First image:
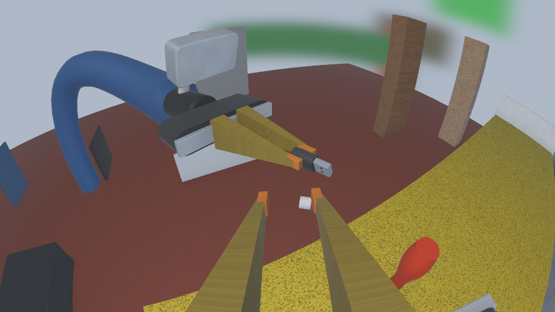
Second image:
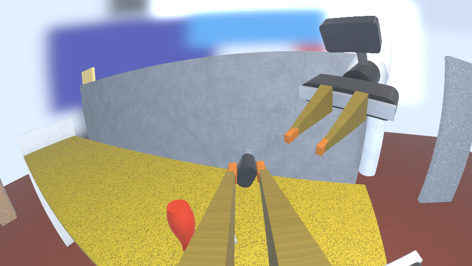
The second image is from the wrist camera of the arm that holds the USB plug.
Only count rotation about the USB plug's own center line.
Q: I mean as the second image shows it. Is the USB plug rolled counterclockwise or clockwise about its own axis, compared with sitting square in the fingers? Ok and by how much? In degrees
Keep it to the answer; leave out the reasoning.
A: 26° clockwise
